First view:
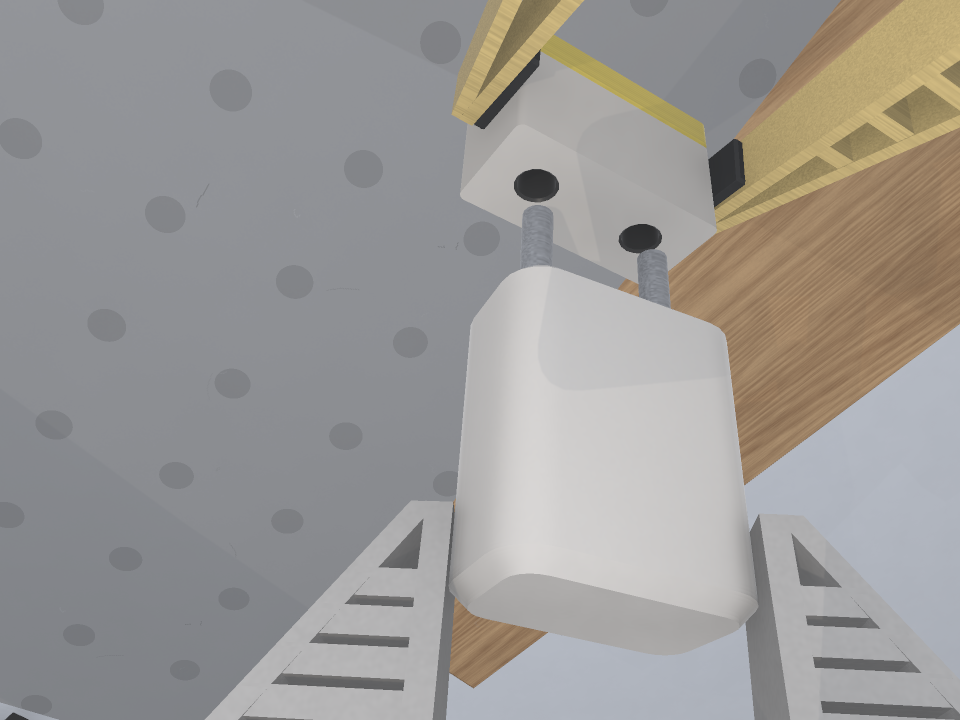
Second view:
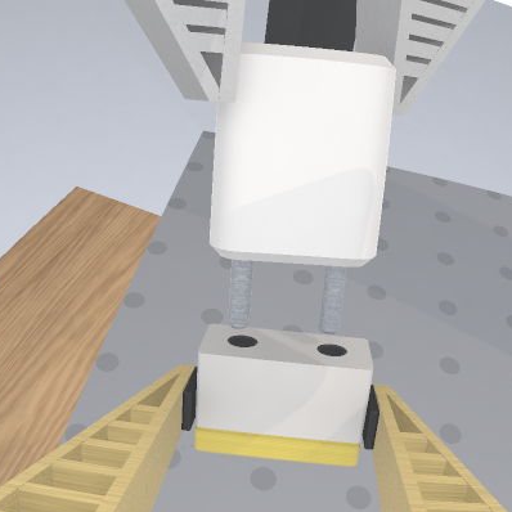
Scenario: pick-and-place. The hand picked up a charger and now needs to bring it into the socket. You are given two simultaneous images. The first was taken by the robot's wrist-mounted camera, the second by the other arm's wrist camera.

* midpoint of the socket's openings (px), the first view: [589, 213]
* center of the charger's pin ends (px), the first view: [596, 235]
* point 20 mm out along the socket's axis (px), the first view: [591, 321]
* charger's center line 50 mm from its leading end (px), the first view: [602, 562]
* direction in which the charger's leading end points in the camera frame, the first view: [0.06, -0.82, 0.57]
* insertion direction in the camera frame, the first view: [0.06, -0.82, 0.57]
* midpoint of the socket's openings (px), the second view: [287, 345]
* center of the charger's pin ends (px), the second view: [283, 328]
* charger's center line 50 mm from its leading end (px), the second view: [305, 83]
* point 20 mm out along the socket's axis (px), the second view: [296, 254]
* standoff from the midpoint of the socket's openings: 3.9 mm
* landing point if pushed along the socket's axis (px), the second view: [282, 345]
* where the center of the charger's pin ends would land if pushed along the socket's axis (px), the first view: [595, 216]
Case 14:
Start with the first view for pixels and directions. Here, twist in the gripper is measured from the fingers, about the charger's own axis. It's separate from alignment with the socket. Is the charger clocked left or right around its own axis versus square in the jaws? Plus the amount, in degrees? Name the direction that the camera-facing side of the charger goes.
right, 27°
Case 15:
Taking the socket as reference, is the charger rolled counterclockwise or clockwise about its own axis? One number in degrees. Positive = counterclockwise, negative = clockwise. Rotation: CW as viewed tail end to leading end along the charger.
7
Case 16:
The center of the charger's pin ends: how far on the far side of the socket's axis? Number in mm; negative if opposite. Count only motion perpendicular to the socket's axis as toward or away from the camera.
0.7
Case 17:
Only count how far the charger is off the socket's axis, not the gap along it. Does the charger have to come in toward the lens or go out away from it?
in
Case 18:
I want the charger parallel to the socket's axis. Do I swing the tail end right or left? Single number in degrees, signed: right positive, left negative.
0
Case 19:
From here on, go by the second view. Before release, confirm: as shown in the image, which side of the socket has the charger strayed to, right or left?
Left
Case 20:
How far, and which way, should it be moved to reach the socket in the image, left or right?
1.1 mm right
